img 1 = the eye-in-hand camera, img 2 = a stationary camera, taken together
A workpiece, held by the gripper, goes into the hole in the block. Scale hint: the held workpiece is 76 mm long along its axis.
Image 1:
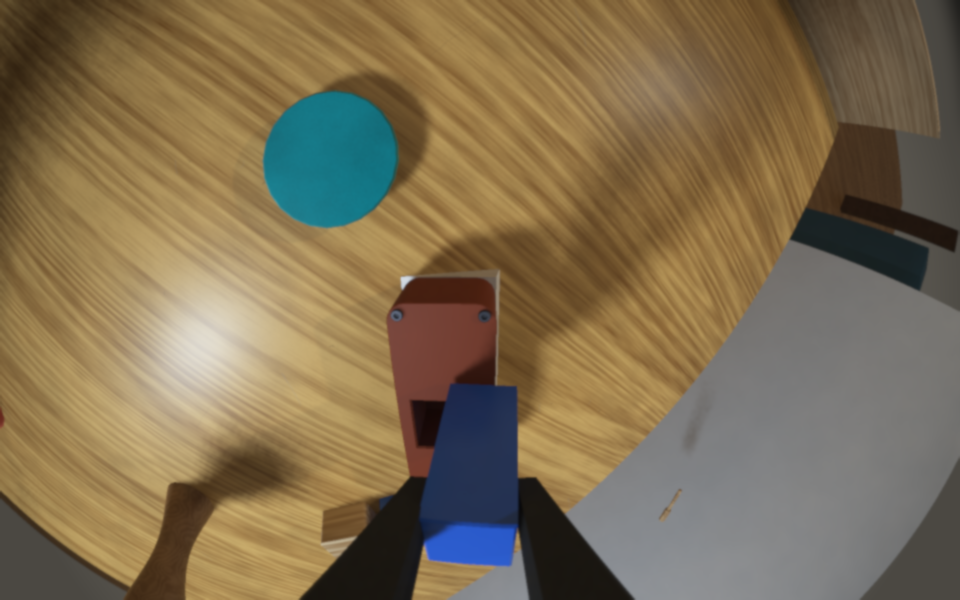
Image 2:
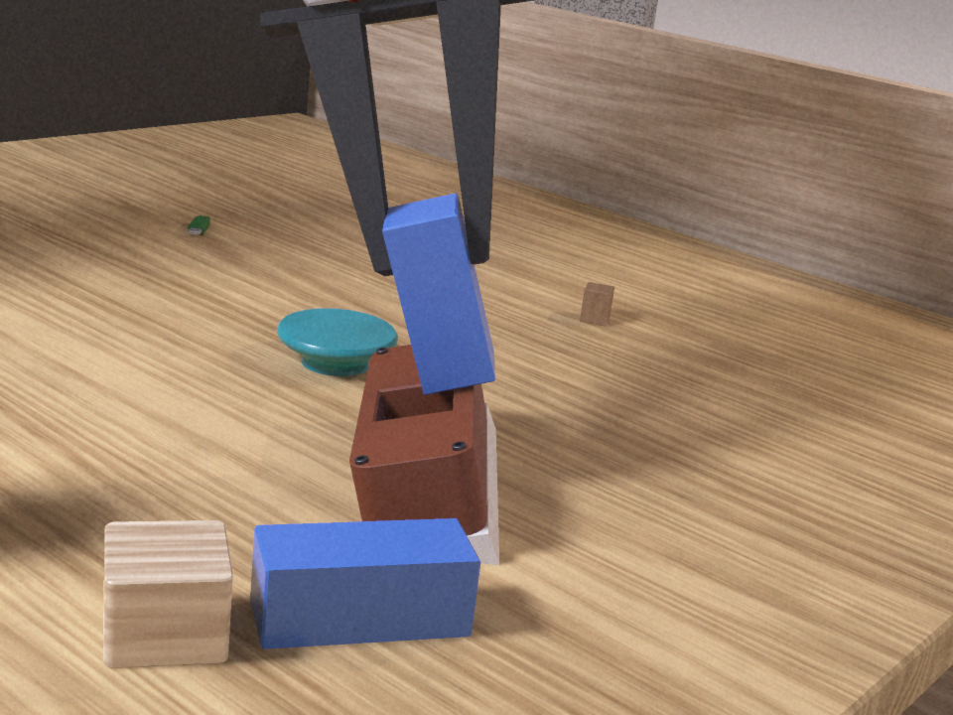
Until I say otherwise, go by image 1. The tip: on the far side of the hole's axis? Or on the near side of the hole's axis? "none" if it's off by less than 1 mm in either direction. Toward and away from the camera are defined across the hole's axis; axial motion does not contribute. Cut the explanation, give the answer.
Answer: near side
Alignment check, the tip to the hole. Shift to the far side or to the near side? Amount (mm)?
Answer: far side, 16.3 mm
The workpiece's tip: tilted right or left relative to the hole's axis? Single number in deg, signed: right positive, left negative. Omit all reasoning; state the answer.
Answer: 3
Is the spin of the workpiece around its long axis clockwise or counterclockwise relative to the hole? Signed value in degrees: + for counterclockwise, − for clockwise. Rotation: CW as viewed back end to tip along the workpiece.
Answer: 0
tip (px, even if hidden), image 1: [483, 409]
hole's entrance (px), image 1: [445, 426]
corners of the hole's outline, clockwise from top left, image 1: [411, 400], [476, 402], [477, 449], [417, 447]
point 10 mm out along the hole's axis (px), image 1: [443, 439]
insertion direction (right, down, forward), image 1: [0.02, -0.37, 0.93]
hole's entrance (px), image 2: [415, 399]
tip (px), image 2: [460, 374]
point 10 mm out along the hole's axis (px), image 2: [411, 378]
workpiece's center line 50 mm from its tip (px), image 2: [434, 268]
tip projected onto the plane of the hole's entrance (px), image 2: [461, 380]
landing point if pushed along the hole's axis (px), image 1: [483, 405]
